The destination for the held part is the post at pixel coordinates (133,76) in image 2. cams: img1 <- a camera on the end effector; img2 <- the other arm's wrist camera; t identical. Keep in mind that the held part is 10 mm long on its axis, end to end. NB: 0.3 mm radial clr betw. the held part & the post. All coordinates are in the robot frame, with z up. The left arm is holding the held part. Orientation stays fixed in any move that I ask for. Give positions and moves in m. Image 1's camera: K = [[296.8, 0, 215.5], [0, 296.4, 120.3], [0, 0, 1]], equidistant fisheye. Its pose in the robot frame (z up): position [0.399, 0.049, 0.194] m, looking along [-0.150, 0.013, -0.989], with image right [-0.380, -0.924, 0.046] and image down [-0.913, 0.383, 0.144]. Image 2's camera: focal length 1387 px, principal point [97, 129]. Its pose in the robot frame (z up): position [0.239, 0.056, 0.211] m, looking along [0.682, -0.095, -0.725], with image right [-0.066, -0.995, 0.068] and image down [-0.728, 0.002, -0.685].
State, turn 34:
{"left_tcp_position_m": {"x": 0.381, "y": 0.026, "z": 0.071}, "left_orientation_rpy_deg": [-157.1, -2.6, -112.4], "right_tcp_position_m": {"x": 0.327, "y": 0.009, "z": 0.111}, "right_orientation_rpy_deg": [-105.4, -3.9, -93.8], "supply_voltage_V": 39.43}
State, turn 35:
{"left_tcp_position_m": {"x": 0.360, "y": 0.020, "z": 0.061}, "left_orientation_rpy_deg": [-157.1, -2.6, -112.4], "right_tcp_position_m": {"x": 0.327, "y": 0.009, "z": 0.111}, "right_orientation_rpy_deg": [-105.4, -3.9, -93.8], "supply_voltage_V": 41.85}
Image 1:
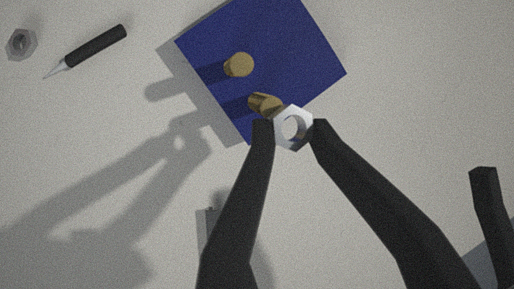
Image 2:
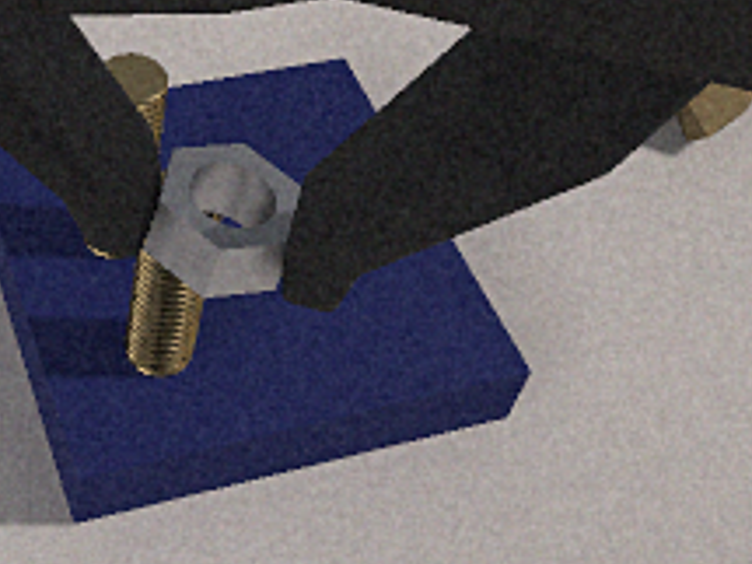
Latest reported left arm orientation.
[-157.1, -2.6, -112.4]
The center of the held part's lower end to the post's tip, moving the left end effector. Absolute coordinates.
{"x": 0.396, "y": 0.029, "z": 0.059}
